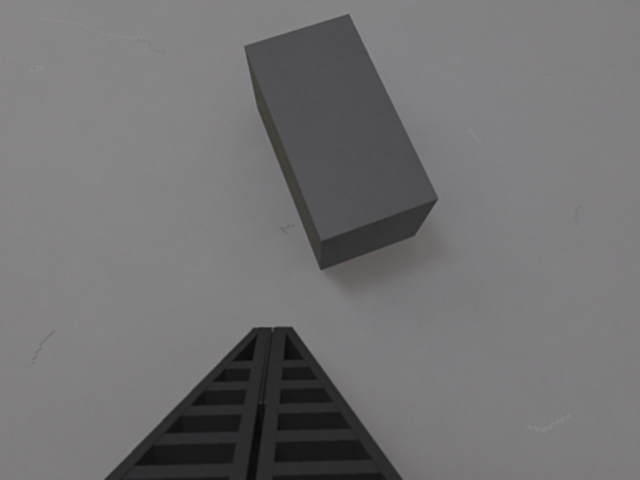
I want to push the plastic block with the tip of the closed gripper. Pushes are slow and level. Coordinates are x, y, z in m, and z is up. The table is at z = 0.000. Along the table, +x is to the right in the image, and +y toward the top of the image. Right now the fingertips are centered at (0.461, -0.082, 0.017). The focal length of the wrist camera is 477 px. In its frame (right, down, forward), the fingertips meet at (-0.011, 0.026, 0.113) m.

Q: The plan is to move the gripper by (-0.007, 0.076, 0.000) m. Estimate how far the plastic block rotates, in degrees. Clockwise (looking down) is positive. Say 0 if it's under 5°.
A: 8

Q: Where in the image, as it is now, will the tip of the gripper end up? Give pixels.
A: (258, 77)

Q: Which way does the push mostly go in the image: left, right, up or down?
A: up

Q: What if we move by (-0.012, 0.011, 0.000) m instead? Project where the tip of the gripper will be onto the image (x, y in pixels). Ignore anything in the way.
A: (226, 305)

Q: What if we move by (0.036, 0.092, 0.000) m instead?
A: (404, 31)

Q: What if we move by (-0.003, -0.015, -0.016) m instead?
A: (267, 414)
